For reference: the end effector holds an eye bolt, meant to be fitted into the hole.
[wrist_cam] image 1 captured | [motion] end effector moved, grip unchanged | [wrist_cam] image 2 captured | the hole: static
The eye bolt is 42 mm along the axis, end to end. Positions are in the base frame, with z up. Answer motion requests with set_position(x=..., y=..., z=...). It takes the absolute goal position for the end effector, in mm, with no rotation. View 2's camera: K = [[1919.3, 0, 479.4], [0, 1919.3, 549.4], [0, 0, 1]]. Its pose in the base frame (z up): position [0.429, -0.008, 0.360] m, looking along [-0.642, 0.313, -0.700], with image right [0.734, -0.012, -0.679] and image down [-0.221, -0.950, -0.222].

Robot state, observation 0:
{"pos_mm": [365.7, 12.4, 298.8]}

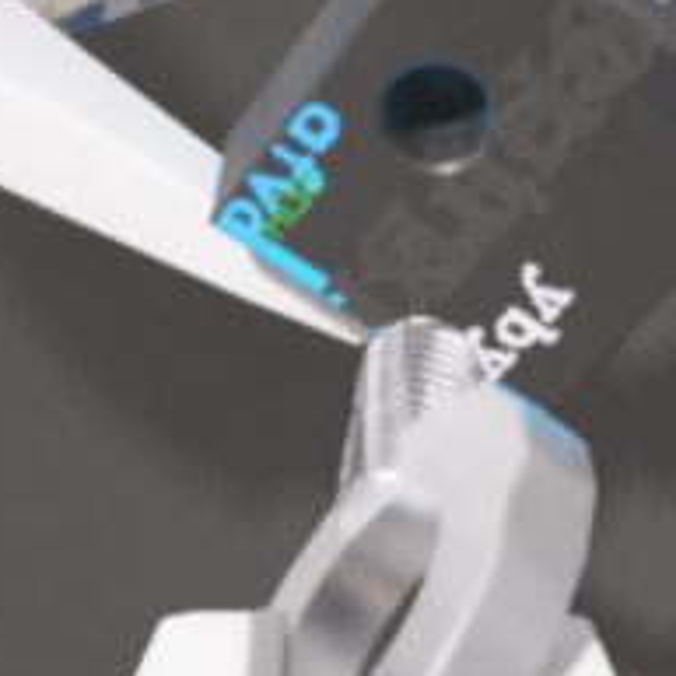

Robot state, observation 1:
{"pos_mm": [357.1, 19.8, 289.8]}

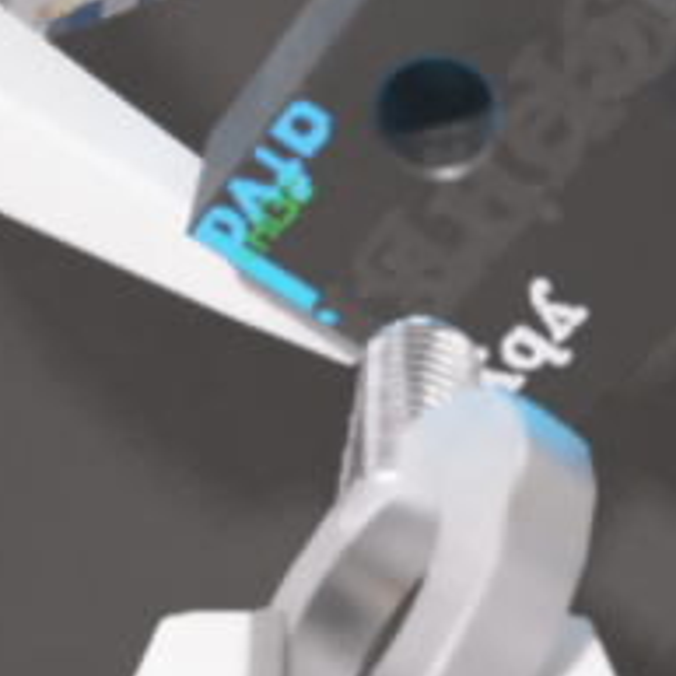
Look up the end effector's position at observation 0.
[365.7, 12.4, 298.8]
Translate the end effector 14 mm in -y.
set_position(x=357.1, y=5.8, z=289.8)
